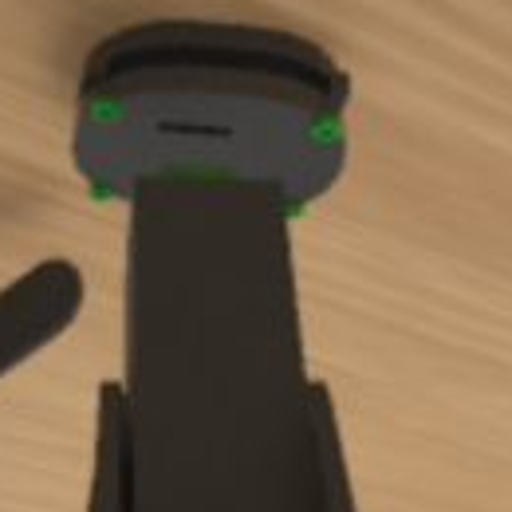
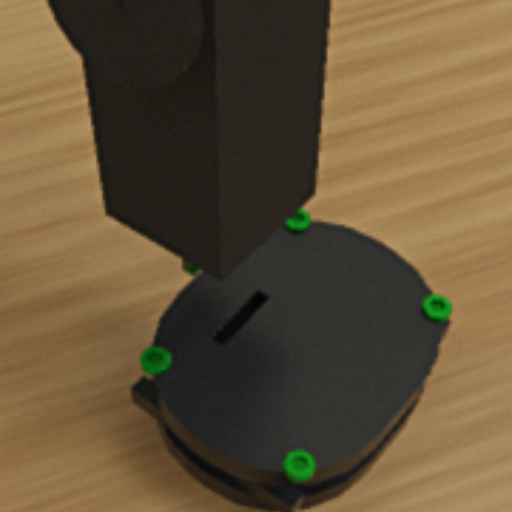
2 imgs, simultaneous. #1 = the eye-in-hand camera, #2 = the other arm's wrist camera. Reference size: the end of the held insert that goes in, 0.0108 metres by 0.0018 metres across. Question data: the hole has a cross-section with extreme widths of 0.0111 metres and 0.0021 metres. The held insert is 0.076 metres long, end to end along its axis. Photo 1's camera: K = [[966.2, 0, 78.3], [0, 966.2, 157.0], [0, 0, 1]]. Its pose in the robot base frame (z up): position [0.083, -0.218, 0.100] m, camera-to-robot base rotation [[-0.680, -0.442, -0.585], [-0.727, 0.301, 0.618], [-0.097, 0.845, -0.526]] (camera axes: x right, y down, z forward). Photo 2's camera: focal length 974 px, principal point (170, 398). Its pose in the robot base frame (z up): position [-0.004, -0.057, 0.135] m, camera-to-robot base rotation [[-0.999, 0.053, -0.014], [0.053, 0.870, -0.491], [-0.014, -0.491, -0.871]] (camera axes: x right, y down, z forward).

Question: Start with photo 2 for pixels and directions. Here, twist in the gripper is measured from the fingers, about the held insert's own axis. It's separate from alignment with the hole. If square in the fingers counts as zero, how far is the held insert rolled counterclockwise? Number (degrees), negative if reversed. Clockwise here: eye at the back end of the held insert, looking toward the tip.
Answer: -5

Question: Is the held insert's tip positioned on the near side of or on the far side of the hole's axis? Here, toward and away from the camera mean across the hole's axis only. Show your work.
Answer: Photo 2: tip at (212, 252), hole at (240, 317)
Photo 1: tip at (196, 168), hole at (195, 129)
Let g be the gap along the axis, d the offset away from photo 2's camera, and s the offset to the right in photo 2
s ≈ -4.7 mm
In photo 2 it looks 8.7 mm out along the axis: 0.56 g + 0.83 d + 0.02 s = 8.7
In photo 1 it looks 5.7 mm out along the axis: 0.83 g - 0.29 d + 0.48 s = 5.7
Solving: g = 10.8 mm, d = 3.3 mm
Final answer: far side

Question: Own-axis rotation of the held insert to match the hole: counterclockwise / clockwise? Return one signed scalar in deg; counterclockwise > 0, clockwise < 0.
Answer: 0

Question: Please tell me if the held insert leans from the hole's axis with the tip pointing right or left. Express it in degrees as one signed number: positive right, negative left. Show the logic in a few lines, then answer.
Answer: Tip at (212, 252)
30 mm back along its center line: (205, 70)
If it were straight, that would be at (218, 90)
The difference has a component of 14.0 px left
At about 8.64 px/mm, that's 14.0 / 8.64 = 1.6 mm
Its back end leans asin(1.6 / 30) = 3° that way, so its tip points right
Final answer: 3

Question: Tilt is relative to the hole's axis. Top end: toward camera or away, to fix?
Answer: toward

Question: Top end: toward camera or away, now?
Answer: away
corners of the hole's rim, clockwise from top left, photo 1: (160, 123), (231, 129), (229, 136), (159, 130)
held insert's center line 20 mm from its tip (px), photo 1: (202, 285)
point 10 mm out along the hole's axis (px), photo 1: (192, 183)
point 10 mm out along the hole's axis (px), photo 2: (243, 277)
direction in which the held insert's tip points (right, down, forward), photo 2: [0.06, 0.59, 0.81]
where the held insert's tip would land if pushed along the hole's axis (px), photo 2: (210, 296)
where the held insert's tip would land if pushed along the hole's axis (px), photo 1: (199, 109)
